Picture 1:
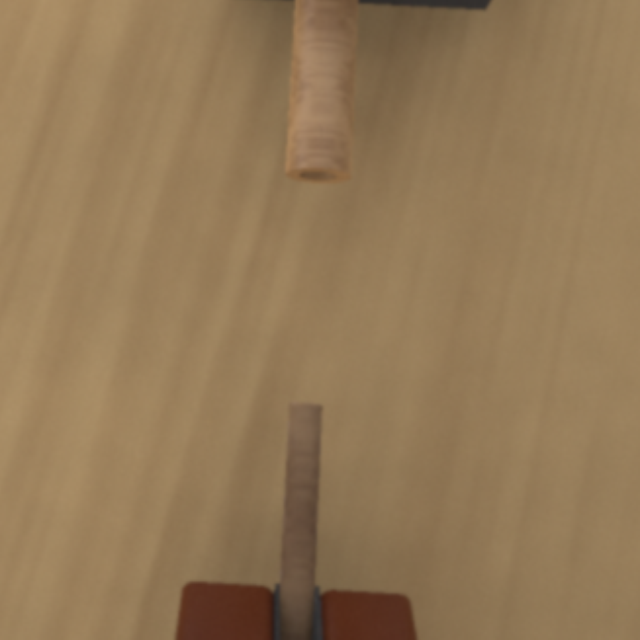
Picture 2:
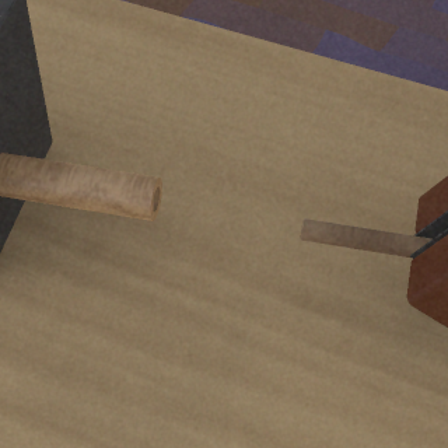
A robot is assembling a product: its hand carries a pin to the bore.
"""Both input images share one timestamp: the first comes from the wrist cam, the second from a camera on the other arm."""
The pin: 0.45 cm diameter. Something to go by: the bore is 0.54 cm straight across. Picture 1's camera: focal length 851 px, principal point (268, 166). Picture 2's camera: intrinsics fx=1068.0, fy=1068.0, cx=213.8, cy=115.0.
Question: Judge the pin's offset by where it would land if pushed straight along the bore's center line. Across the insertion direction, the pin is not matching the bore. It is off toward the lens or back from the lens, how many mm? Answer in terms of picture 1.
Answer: Back from the lens, 2.0 mm.
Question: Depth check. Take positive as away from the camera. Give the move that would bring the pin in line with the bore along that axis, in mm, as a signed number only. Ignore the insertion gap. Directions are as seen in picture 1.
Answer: -2.0
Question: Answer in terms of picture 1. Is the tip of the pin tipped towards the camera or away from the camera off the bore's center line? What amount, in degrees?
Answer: 0°
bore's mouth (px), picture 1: (318, 175)
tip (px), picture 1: (306, 403)
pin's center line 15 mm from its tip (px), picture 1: (300, 522)
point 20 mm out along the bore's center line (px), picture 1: (311, 319)
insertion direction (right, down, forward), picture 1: [0.06, -0.97, 0.24]
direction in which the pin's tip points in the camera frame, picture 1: [0.06, -0.97, 0.24]
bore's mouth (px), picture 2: (156, 199)
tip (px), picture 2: (302, 229)
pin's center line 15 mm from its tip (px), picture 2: (375, 240)
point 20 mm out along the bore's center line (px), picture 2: (250, 214)
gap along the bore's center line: 31.0 mm
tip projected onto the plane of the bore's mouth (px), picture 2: (156, 205)
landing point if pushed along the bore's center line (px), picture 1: (316, 179)
